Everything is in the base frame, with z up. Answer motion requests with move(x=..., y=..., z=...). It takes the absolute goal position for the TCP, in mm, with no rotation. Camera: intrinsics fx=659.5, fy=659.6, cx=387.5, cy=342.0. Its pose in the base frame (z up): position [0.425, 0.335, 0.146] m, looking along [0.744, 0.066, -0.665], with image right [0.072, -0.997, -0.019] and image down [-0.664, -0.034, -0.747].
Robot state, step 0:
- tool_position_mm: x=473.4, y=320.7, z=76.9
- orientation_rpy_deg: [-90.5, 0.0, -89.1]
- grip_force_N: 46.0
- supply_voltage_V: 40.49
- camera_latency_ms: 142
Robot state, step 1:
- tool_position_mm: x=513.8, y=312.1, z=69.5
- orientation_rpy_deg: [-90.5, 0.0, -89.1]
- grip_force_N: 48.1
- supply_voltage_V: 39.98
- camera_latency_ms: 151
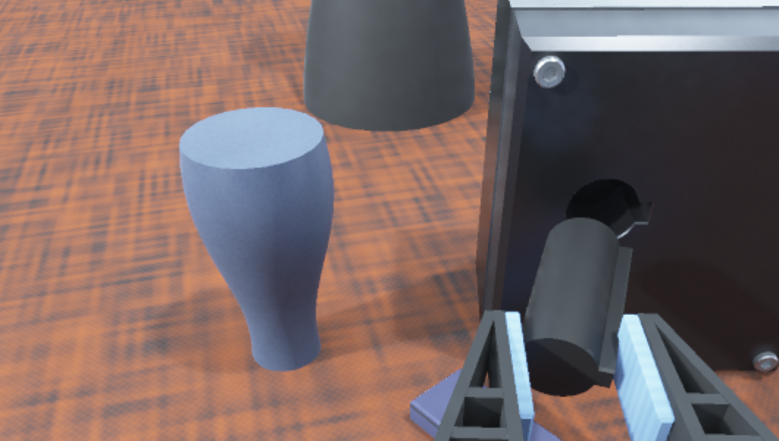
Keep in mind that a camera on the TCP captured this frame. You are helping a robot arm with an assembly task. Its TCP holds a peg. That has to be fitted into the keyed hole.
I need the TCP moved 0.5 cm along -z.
move(x=513.8, y=312.1, z=64.5)

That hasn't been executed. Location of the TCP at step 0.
x=473.4, y=320.7, z=76.9

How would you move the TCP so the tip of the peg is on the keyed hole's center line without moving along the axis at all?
move(x=513.9, y=305.7, z=69.9)
